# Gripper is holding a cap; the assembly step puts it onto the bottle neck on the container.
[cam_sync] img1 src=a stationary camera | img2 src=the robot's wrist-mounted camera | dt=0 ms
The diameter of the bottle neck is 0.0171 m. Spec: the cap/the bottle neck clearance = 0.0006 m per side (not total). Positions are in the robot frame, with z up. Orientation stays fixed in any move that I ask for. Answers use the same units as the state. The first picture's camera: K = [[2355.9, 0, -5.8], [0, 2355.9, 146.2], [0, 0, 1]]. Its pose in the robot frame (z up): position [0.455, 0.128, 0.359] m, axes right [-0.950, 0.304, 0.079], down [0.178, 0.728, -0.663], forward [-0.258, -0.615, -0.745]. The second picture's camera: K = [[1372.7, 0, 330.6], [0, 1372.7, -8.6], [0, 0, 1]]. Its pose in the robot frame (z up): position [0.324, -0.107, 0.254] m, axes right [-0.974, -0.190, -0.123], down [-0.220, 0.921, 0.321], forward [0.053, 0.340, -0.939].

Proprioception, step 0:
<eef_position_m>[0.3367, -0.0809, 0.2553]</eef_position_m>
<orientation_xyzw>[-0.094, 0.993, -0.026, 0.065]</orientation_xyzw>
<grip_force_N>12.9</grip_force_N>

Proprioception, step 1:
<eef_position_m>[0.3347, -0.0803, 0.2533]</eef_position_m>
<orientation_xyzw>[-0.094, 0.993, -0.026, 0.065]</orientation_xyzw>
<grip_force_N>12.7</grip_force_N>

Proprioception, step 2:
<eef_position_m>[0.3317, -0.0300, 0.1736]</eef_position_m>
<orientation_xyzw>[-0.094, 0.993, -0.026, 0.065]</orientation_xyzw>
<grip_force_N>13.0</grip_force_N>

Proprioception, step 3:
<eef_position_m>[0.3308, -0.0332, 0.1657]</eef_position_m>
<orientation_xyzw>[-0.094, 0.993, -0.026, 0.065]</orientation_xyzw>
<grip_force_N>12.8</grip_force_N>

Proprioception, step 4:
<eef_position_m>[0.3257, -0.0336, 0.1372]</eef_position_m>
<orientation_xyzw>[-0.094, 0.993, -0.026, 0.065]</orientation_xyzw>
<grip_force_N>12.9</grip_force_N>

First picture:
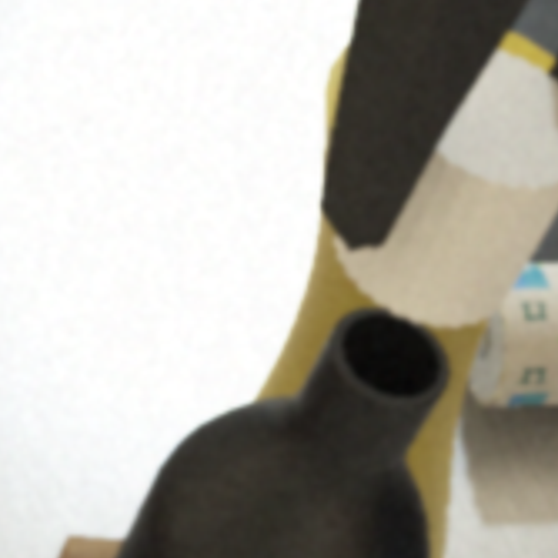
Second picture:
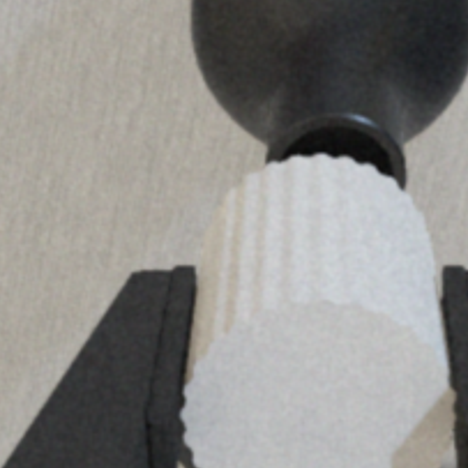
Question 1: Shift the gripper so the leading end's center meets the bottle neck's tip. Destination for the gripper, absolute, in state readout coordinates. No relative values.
[0.3260, -0.0326, 0.1168]

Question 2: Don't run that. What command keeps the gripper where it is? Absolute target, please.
[0.3257, -0.0336, 0.1372]

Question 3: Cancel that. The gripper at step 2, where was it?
[0.3317, -0.0300, 0.1736]
